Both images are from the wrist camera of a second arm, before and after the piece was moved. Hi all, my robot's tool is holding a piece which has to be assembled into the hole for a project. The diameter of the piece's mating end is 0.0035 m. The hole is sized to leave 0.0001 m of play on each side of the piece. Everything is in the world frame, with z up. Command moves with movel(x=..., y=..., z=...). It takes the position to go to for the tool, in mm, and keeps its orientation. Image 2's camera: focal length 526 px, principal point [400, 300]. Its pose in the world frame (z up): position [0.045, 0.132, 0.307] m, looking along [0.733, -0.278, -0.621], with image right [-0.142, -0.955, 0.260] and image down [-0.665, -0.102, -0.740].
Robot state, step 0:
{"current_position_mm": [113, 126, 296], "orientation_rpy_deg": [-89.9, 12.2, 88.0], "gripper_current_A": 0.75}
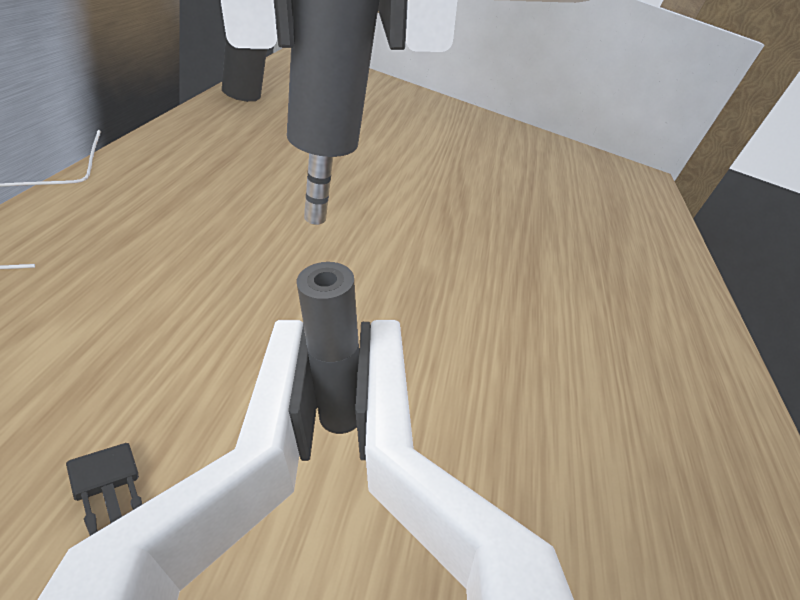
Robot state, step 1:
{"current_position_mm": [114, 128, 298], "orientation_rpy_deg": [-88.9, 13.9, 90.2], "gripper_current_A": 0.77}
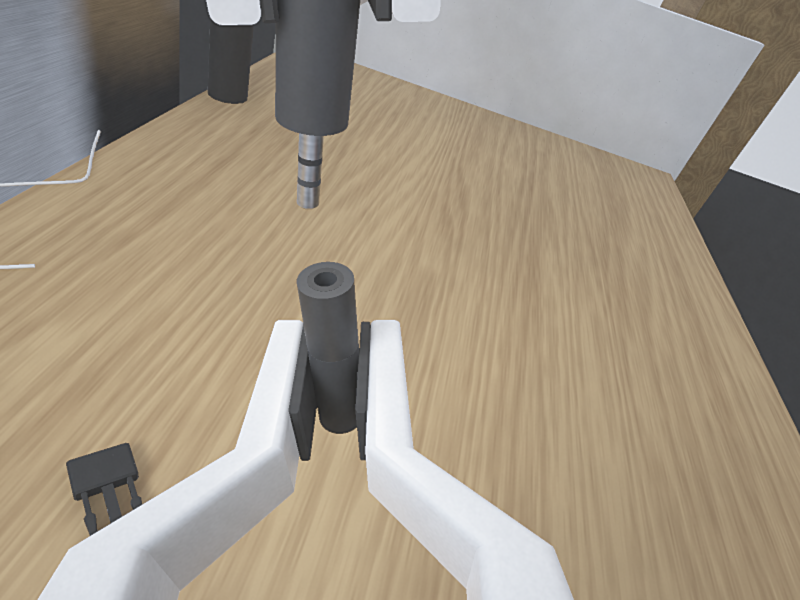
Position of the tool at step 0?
[113, 126, 296]
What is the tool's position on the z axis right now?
298 mm
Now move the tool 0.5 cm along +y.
movel(x=114, y=133, z=298)
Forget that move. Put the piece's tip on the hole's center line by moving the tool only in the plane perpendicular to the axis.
movel(x=108, y=126, z=298)
